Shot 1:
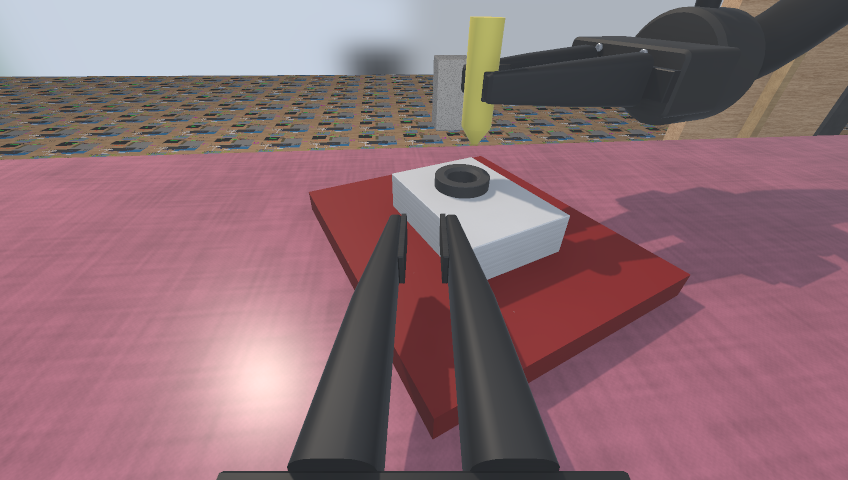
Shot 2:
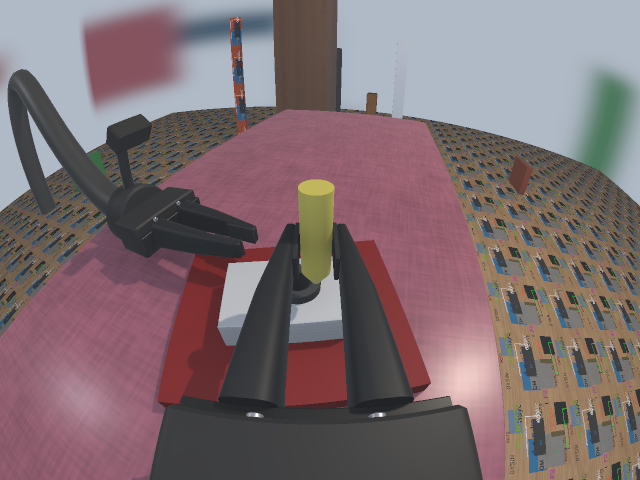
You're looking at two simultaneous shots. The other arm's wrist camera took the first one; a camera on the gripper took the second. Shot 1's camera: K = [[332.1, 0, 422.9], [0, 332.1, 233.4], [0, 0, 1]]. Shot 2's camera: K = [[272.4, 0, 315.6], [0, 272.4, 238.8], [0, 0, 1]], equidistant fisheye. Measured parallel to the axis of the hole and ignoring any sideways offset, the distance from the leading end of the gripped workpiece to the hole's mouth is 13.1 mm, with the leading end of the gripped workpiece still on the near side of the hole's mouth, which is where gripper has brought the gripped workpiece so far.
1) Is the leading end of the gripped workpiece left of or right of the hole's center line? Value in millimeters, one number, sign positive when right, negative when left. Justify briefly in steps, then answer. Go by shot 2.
Bottom at x=316, y=281, hole at x=297, y=279
Gap along the axis ≈ 13.1 mm
Pushed straight in, it lands at x=316, y=294
Its miss has a component of 18.2 px right
Scale that way ≈ 1.45 px/mm
Offset = 18.2 / 1.45 = 12.6 mm
Final answer: 12.6
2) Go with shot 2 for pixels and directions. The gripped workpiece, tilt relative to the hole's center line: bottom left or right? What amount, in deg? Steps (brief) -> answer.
Bottom at x=316, y=281
50 mm back along its center line: x=316, y=214
If it were straight, that would be at x=316, y=214
The difference has a component of 0.0 px right
At about 1.92 px/mm, that's 0.0 / 1.92 = 0.0 mm
Its back end leans asin(0.0 / 50) = 0° that way
Final answer: 0°
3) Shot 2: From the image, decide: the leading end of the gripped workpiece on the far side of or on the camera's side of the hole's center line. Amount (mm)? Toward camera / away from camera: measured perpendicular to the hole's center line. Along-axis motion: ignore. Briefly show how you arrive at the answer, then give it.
Shot 2: bottom at x=316, y=281, hole at x=297, y=279
Shot 1: bottom at x=474, y=143, hole at x=462, y=174
Let g be the gap along the axis, d the offset away from shot 2's camera, and s the offset to the right in shot 2
s ≈ 12.5 mm
In shot 2 it looks -2.0 mm out along the axis: 0.7 g + 0.72 d - 0.03 s = -2.0
In shot 1 it looks 19.6 mm out along the axis: 0.91 g - 0.23 d + 0.35 s = 19.6
Solving: g = 13.0 mm, d = -14.9 mm
Final answer: camera's side, 14.9 mm
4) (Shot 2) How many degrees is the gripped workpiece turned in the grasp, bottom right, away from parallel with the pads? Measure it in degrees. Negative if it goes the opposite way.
0
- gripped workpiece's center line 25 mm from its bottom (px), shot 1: x=478, y=101
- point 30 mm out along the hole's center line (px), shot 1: x=466, y=124
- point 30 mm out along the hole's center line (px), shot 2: x=295, y=246
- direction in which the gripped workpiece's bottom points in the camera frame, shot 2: [0.00, 0.79, 0.61]
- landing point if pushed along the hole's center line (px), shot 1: x=472, y=163
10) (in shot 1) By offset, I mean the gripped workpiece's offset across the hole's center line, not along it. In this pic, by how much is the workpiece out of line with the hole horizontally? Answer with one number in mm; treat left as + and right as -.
-5.4 mm
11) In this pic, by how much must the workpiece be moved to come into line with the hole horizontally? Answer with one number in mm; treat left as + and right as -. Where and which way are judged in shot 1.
+5.4 mm
